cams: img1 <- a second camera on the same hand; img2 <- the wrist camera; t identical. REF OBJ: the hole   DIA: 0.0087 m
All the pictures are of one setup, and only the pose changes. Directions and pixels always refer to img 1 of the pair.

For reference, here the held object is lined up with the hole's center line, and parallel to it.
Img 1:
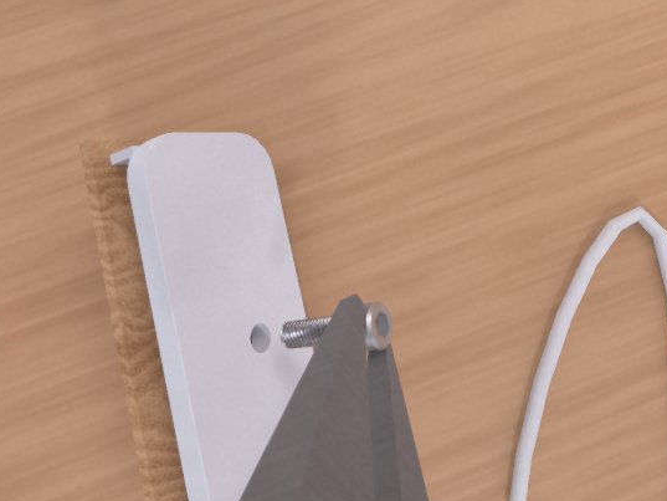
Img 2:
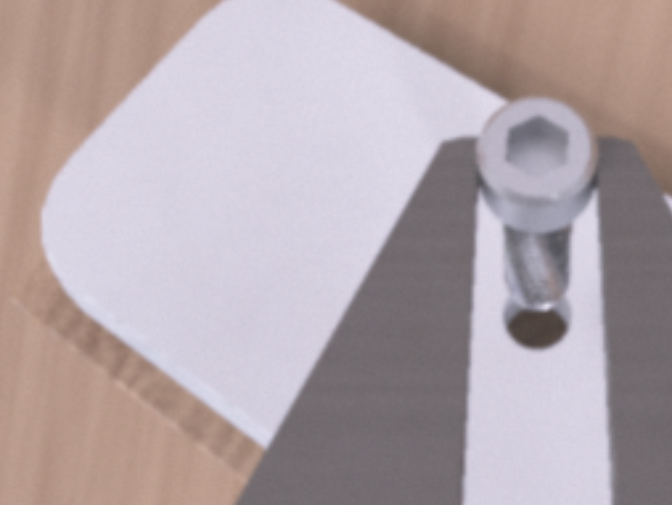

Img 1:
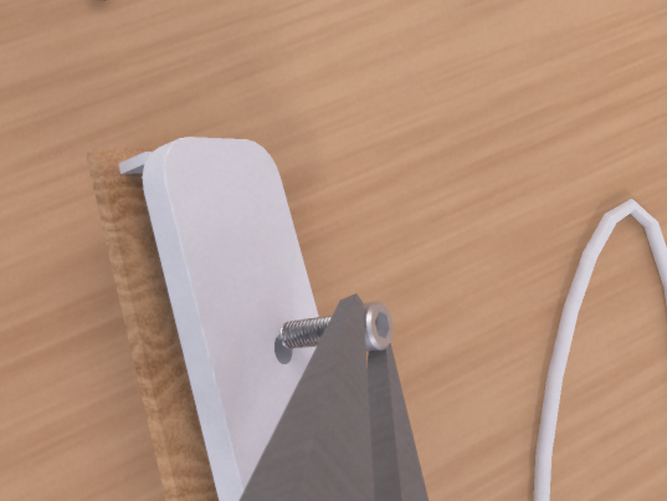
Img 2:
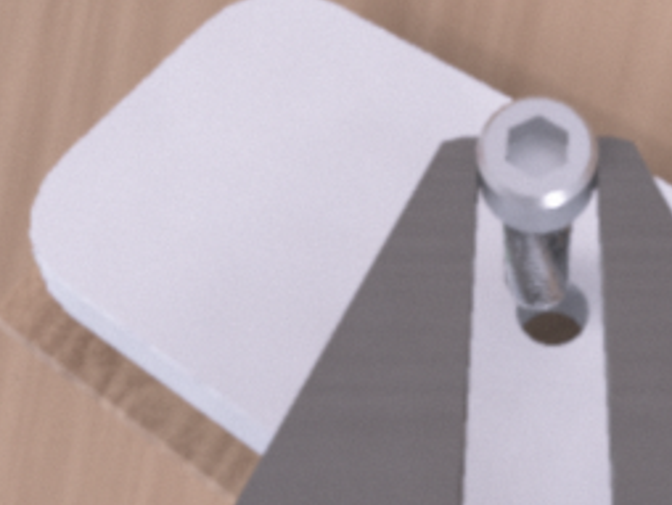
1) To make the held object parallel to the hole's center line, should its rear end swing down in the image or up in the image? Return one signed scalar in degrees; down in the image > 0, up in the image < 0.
-5
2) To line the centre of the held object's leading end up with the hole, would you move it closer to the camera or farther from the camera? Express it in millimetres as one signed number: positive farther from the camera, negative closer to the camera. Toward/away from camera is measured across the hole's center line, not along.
-1.1
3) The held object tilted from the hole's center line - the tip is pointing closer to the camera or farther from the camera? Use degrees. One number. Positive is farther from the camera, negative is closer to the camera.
6
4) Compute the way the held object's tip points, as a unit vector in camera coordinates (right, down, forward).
[-0.83, 0.24, 0.51]
